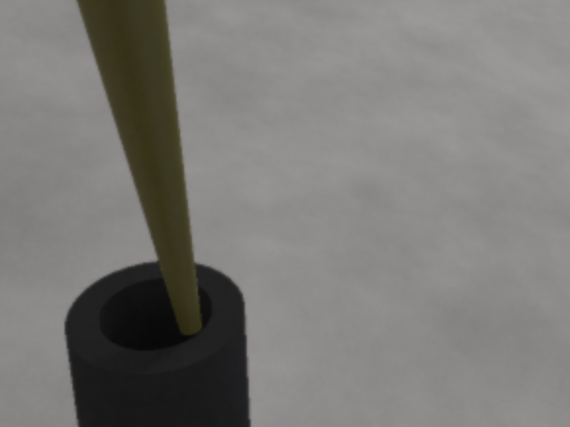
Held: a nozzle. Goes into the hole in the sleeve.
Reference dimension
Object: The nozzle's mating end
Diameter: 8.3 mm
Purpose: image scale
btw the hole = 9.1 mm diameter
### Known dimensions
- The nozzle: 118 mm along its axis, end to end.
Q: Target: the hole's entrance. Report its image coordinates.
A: (156, 312)

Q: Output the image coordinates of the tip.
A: (191, 328)

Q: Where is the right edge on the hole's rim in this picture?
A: (212, 304)

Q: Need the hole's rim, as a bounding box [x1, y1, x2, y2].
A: [98, 278, 212, 350]

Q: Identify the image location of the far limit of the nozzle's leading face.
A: (190, 323)

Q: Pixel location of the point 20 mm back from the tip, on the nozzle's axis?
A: (140, 87)

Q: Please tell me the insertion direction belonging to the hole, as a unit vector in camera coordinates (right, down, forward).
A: [0.00, 0.92, 0.39]

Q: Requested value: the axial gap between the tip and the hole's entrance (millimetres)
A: 0 mm

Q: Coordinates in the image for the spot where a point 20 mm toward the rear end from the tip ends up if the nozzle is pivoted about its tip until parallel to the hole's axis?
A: (173, 96)

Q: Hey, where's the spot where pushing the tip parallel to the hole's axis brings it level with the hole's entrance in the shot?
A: (191, 331)

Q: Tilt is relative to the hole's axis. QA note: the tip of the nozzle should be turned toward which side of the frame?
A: Left

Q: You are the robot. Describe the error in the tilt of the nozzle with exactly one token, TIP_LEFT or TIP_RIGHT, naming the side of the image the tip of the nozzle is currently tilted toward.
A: TIP_RIGHT

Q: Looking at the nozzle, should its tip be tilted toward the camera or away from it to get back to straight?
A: away

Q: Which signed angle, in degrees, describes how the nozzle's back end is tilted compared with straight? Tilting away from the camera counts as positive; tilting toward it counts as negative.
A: +8°

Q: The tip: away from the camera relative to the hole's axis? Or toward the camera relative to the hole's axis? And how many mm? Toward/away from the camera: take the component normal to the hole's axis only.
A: toward, 3 mm
